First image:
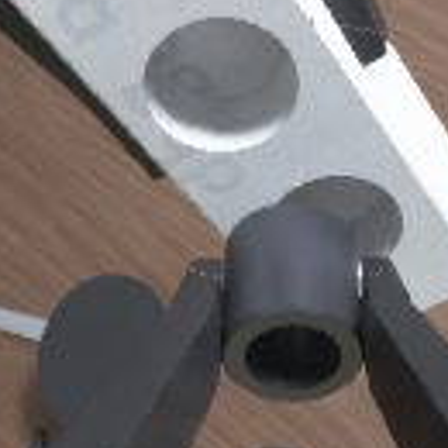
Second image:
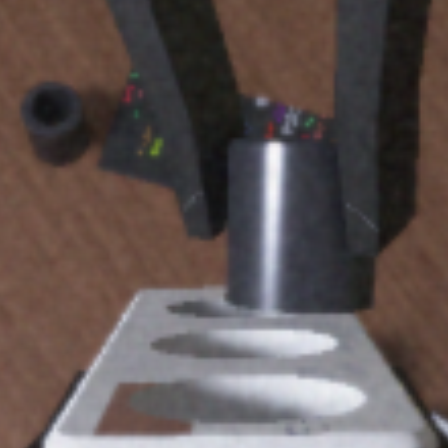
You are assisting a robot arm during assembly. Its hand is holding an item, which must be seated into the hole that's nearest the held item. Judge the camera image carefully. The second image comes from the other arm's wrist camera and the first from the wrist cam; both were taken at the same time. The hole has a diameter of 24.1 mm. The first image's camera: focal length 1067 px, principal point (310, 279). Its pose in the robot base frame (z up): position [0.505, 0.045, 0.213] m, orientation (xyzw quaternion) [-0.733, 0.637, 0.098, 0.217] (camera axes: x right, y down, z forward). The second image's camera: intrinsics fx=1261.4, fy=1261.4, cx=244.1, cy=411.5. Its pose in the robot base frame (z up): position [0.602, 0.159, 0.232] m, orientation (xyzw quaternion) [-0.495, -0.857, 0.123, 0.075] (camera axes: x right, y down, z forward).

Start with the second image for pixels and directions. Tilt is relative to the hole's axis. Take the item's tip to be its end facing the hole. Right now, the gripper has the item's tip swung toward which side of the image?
Left

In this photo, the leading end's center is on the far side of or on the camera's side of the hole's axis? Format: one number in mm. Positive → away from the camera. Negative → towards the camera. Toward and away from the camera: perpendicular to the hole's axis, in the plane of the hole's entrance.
-0.1

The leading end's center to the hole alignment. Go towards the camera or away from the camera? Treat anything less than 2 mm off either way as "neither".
neither

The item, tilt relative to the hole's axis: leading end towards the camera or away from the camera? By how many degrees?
away, 0.7°
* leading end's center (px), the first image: (290, 253)
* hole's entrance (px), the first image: (334, 230)
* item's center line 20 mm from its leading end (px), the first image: (292, 336)
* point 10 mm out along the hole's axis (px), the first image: (340, 269)
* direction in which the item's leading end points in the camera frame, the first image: [-0.03, -0.69, 0.72]
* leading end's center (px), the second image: (299, 302)
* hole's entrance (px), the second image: (242, 307)
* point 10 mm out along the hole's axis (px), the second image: (241, 243)
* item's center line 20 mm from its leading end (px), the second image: (304, 172)
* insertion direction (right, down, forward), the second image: [0.01, 0.98, 0.21]
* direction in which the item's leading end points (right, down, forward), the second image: [-0.03, 0.97, 0.22]
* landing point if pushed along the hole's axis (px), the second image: (299, 306)
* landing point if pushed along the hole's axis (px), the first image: (290, 250)
